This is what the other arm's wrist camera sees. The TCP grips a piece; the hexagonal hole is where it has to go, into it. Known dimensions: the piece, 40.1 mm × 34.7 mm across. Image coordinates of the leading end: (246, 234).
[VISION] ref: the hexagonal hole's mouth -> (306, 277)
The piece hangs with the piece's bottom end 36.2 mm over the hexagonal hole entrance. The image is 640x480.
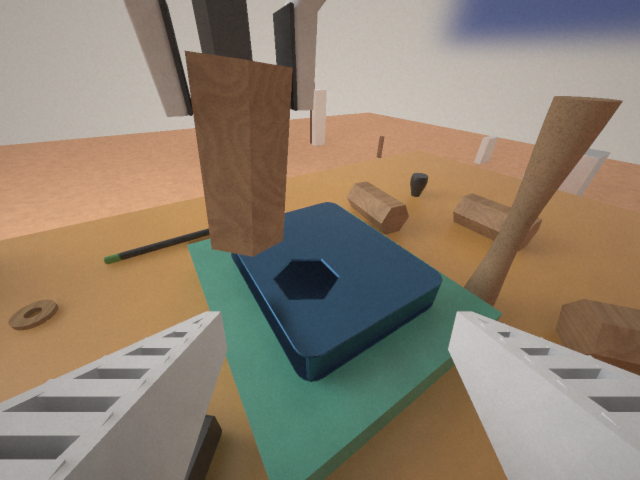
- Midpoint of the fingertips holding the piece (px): (242, 109)
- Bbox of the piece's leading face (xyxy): [209, 216, 281, 255]
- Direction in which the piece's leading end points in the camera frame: [-0.13, 0.83, 0.54]
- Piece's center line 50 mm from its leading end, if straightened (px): (228, 133)
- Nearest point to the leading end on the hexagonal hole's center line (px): (305, 228)
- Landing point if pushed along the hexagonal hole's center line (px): (254, 283)

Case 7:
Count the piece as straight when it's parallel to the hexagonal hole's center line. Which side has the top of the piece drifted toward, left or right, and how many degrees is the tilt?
Right, 6°

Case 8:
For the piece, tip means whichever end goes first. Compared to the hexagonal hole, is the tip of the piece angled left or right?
Left.

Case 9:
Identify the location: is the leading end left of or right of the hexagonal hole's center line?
Left

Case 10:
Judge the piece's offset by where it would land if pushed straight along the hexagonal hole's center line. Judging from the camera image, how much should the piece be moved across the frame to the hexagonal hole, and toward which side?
32 mm toward the right

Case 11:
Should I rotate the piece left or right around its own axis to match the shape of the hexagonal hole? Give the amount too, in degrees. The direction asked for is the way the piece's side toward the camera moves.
Right, 10°

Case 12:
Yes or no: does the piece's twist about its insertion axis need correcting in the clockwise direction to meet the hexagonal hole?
No
